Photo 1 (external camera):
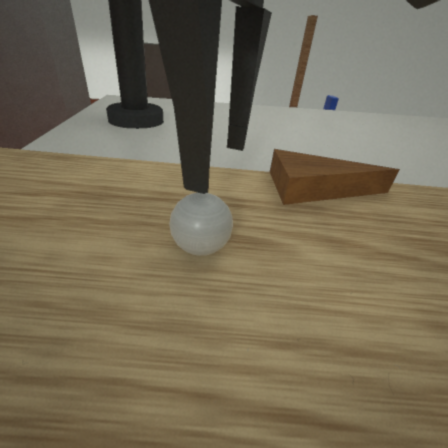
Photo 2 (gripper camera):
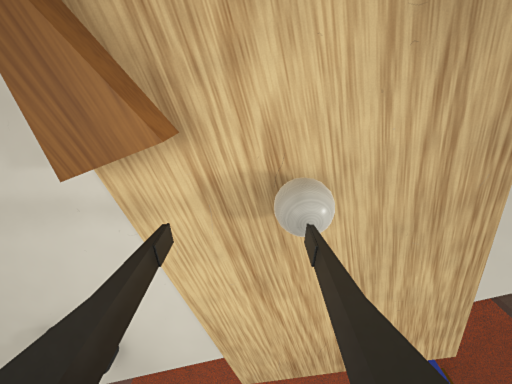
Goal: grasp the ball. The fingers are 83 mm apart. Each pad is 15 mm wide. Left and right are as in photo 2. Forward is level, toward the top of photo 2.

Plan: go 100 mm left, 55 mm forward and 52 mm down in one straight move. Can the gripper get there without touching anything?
No
